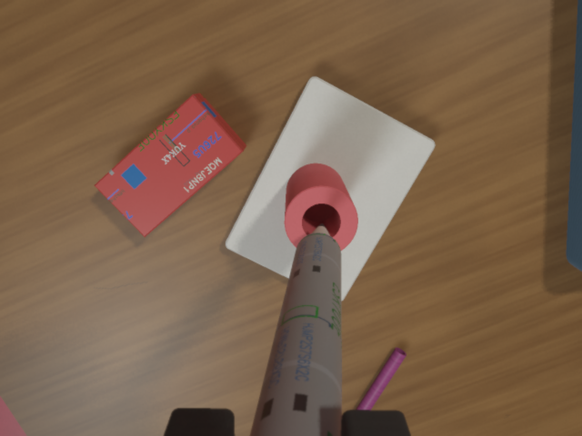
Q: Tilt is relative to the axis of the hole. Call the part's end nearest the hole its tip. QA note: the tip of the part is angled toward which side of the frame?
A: Right
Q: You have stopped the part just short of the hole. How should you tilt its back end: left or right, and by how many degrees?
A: Right, 5°
